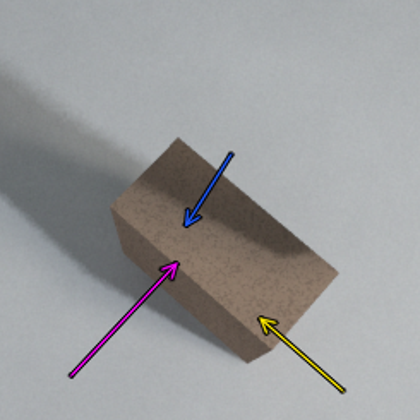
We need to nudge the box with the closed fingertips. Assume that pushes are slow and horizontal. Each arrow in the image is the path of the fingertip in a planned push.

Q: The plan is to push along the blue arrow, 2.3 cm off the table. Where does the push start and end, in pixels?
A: From (231, 154) to (186, 225)

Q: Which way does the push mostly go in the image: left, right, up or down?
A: down

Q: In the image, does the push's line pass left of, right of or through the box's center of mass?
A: Left of it

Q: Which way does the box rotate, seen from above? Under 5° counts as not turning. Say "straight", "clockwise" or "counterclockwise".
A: counterclockwise
